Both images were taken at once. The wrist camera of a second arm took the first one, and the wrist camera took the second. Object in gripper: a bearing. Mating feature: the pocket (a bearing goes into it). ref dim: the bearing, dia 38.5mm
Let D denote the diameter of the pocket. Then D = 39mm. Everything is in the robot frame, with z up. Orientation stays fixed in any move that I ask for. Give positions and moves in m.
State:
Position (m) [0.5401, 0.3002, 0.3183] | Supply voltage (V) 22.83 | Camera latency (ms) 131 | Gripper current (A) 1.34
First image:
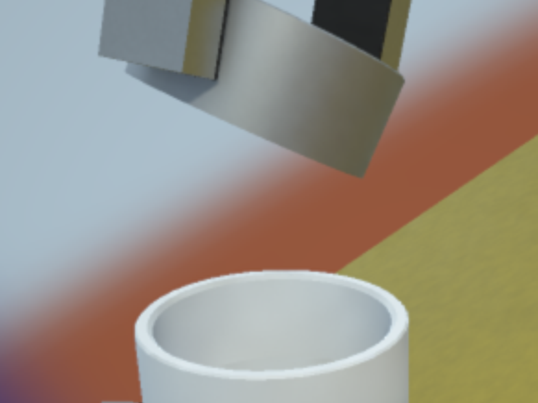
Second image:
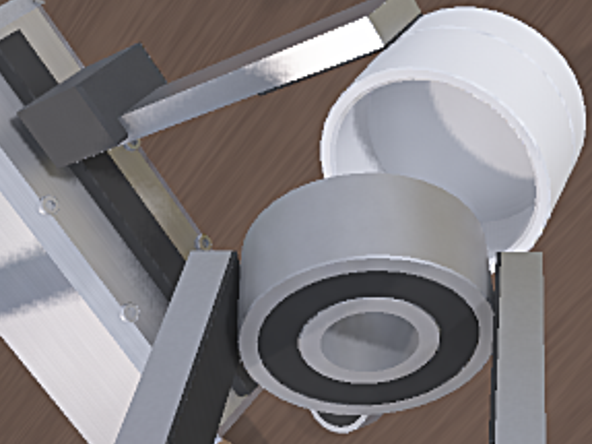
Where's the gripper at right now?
[0.5401, 0.3002, 0.3183]
